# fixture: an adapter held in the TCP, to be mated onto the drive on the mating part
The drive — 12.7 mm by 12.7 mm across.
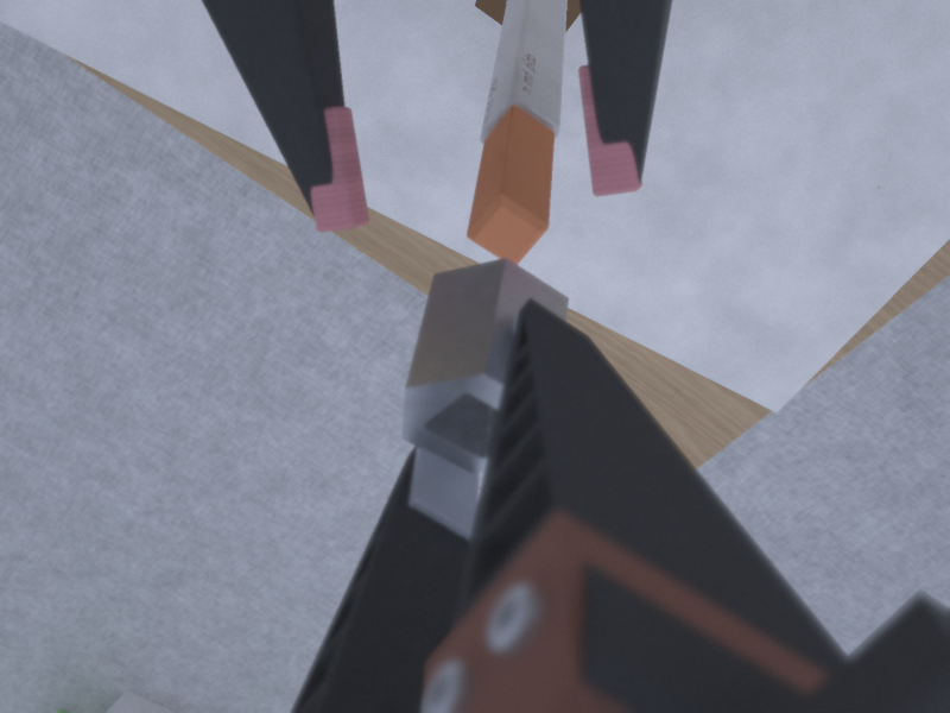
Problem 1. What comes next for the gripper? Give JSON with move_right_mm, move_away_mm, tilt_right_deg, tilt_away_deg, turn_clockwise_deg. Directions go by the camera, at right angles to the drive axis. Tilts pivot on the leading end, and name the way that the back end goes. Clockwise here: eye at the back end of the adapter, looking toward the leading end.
{"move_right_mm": 0.0, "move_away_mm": 0.1, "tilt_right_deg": 2, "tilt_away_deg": -12, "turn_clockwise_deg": -3}
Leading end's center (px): [497, 311]
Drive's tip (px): [506, 235]
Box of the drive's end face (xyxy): [471, 202, 543, 265]
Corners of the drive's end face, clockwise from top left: [500, 202], [543, 230], [512, 265], [471, 239]
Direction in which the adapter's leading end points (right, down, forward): [0.15, -0.75, 0.64]
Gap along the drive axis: 28 mm
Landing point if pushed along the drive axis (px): [506, 234]
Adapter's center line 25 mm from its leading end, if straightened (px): [485, 398]
